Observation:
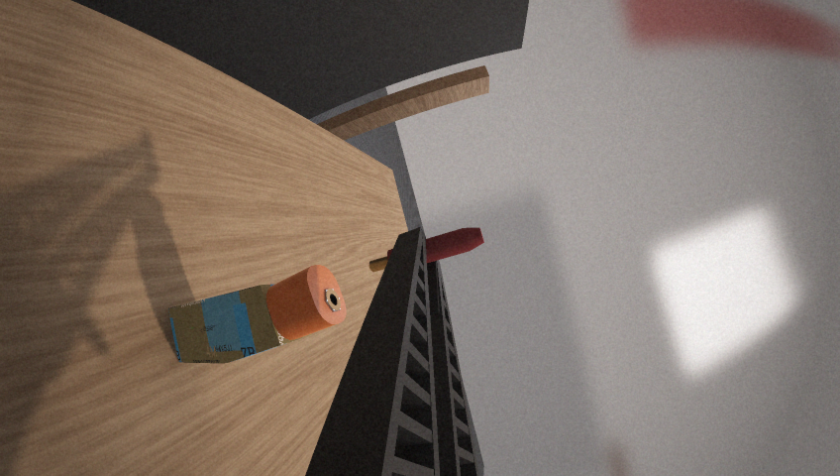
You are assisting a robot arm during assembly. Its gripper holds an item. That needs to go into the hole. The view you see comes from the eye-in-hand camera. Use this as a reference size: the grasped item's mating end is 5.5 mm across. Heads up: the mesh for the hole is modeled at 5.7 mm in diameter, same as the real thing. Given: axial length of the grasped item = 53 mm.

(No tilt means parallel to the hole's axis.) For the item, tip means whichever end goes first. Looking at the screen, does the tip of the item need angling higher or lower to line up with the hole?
Lower

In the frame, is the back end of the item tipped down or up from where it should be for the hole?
down

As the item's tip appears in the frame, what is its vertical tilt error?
Tip tilted up

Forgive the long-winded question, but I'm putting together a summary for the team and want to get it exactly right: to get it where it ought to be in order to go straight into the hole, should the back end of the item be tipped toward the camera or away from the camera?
Away

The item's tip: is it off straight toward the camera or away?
Away, by 3°.

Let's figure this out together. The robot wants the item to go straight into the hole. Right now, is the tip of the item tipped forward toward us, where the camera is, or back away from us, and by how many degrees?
Back away from us, 3 degrees.

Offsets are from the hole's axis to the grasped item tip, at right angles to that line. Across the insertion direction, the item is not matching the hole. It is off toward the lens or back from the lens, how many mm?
Back from the lens, 9.0 mm.

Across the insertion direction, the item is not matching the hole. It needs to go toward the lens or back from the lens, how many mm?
Toward the lens, 9.0 mm.

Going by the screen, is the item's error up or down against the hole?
The error is up on the screen.

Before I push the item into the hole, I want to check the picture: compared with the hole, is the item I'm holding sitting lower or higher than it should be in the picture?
higher

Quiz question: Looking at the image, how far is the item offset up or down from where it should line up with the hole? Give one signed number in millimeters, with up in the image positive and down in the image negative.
+6.9 mm
